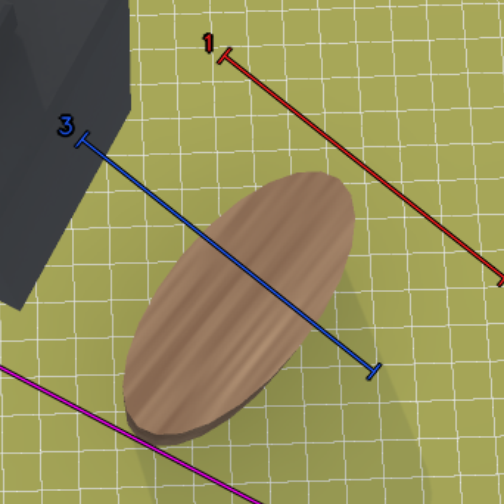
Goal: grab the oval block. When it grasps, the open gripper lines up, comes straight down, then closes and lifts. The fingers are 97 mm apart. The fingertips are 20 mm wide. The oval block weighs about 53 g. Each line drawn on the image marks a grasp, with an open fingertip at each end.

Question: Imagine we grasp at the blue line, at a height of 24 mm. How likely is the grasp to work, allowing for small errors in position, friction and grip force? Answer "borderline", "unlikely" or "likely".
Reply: likely
